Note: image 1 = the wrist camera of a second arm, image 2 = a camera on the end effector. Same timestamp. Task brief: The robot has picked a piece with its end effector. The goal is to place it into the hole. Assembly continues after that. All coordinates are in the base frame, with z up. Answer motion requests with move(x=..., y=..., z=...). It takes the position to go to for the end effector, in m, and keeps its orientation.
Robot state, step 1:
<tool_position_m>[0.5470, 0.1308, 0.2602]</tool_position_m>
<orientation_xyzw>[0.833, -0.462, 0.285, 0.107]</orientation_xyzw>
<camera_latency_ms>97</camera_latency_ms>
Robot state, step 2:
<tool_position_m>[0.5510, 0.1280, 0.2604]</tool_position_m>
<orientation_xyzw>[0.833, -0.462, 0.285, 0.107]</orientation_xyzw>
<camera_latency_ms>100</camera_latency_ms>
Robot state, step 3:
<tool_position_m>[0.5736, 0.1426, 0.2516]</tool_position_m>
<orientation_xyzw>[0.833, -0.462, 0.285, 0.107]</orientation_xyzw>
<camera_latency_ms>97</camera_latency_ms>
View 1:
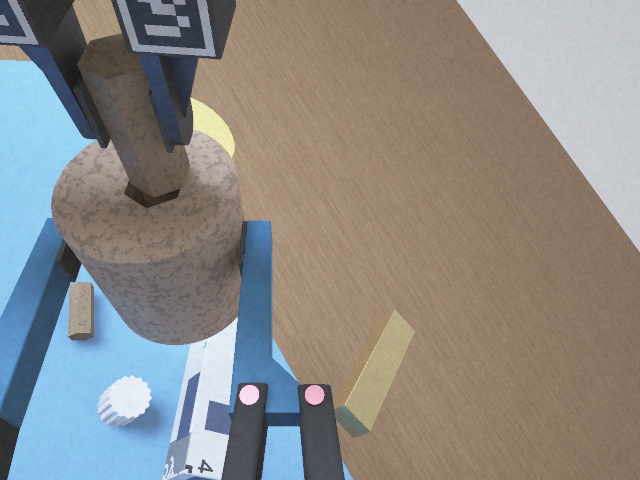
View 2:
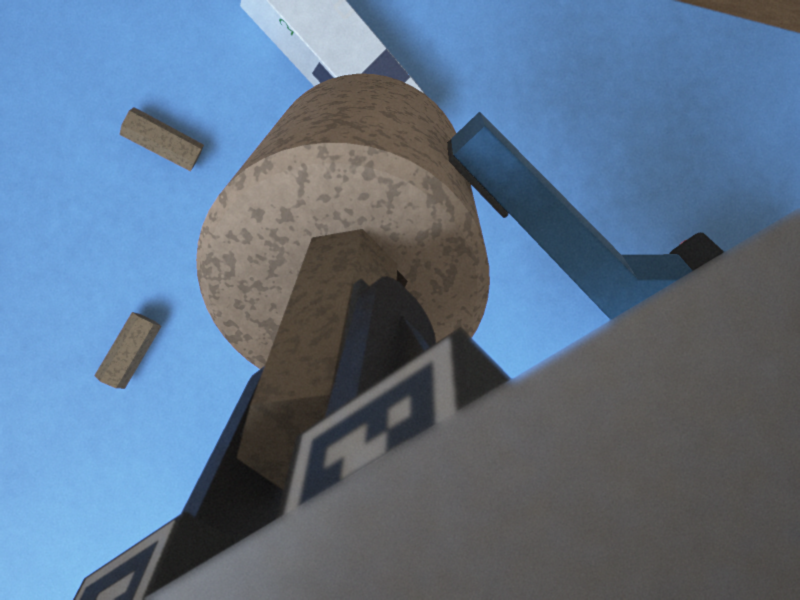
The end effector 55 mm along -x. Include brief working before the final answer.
Now at [0.5736, 0.1426, 0.2516]
Move by [-0.0550, 0.0000, 0.0000]
x: 0.5736 - 0.0550 = 0.5186
y: 0.1426 + 0.0000 = 0.1426
z: 0.2516 + 0.0000 = 0.2516
Final answer: move(x=0.5186, y=0.1426, z=0.2516)

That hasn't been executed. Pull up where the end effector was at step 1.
[0.5470, 0.1308, 0.2602]

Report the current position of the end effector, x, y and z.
[0.5736, 0.1426, 0.2516]
